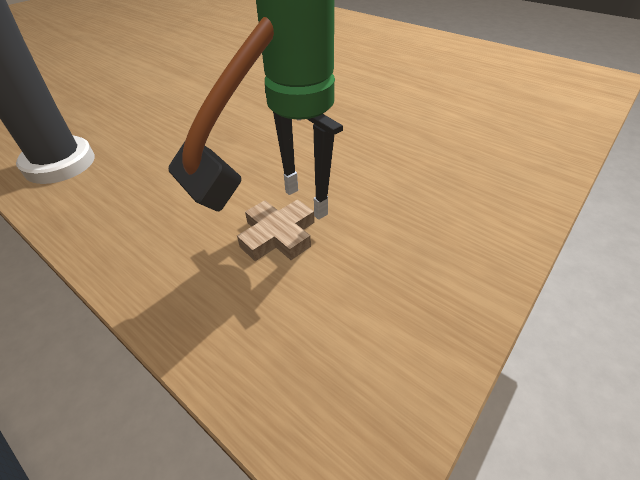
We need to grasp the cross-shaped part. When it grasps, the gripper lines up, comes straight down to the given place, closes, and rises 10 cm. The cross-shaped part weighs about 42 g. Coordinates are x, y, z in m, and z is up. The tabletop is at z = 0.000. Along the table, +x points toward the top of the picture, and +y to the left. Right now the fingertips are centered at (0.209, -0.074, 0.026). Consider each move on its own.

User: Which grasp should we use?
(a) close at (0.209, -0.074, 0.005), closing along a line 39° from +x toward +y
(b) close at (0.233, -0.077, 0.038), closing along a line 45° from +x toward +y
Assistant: (a)

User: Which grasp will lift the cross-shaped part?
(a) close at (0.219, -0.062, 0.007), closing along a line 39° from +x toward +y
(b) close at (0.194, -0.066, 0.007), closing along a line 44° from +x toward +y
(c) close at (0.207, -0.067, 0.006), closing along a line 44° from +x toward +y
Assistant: (c)

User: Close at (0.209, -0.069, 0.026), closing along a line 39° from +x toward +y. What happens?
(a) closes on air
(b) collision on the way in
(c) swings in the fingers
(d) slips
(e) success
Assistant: a

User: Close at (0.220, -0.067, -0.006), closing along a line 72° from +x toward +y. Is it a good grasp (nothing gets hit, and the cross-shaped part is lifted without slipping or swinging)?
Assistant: No.

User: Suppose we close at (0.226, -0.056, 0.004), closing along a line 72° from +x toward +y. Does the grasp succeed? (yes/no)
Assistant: no
